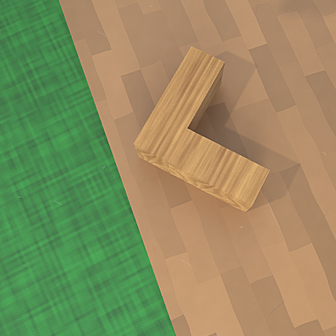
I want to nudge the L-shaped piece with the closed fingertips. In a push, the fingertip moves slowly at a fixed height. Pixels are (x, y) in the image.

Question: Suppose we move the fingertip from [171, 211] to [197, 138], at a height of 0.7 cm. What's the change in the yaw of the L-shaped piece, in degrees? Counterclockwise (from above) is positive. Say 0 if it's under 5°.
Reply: 0

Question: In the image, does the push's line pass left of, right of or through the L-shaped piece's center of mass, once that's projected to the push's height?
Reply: Through it

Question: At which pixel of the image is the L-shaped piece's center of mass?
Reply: [196, 136]
